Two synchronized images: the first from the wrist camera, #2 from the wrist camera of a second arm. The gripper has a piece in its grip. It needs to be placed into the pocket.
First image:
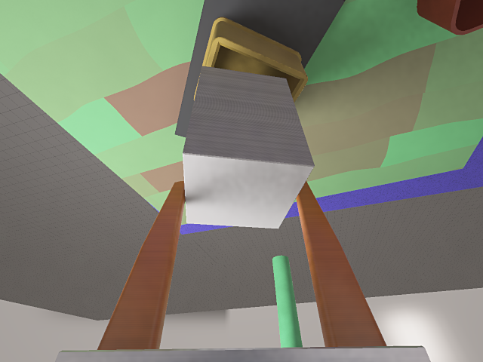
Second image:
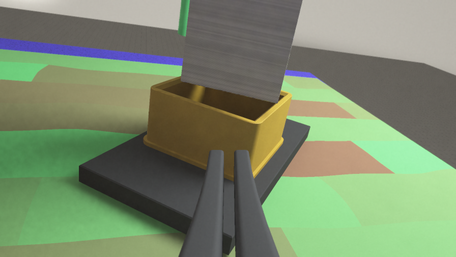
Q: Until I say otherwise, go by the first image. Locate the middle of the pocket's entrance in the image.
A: [245, 102]
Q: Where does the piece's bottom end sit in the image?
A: [238, 109]
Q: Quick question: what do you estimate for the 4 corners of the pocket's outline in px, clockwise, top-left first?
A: [220, 46], [300, 80], [263, 142], [197, 121]
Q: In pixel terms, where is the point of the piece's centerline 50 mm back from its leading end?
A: [239, 154]
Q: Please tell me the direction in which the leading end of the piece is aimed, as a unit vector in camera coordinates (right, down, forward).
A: [-0.02, -0.76, 0.65]
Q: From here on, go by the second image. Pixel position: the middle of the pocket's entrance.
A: [226, 90]
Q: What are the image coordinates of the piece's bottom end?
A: [237, 79]
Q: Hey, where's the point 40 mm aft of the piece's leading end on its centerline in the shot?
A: [249, 15]
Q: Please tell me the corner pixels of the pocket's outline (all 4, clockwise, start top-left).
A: [159, 87], [208, 70], [285, 93], [253, 119]
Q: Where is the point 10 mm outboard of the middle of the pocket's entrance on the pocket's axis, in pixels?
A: [229, 75]
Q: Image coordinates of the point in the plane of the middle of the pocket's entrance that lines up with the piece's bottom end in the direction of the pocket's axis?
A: [235, 91]
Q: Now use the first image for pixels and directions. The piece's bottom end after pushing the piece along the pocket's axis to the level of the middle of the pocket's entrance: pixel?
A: [238, 104]
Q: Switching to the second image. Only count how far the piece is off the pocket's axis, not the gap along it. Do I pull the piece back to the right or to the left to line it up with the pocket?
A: left
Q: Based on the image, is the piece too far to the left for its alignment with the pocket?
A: No
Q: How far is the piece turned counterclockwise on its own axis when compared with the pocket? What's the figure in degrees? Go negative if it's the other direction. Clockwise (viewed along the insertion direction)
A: 13
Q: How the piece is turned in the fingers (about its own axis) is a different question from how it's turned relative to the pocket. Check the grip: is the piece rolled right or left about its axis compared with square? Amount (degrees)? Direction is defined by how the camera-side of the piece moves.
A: Left, 9°
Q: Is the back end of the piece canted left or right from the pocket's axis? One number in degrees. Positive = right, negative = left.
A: 0
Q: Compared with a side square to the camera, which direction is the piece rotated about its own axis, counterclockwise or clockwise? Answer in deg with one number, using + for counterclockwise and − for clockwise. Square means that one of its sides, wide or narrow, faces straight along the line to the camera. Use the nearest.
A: -8
